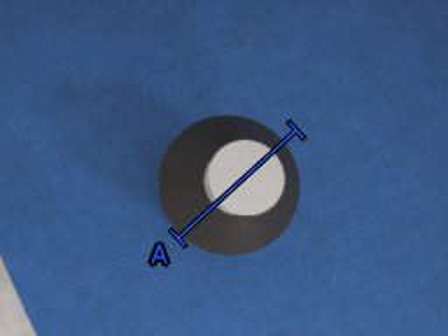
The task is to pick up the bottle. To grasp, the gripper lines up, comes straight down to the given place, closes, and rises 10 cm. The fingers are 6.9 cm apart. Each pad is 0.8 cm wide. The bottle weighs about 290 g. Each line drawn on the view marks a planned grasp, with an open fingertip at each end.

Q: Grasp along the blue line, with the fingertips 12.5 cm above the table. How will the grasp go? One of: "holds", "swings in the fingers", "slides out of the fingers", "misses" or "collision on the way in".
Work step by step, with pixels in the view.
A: Open fingertips: (178, 238) and (296, 130)
Way in: clear.
The fingers overlap it by 2.1 cm from their tips.
Width at the pads: 2.7 cm
Once gripped, the pads press on it head-on.
Weight: about 290 g
Center of mass: (220, 188), 0.1 cm horizontally from the middle of where it's gripped
The pads can hold that.
Answer: holds
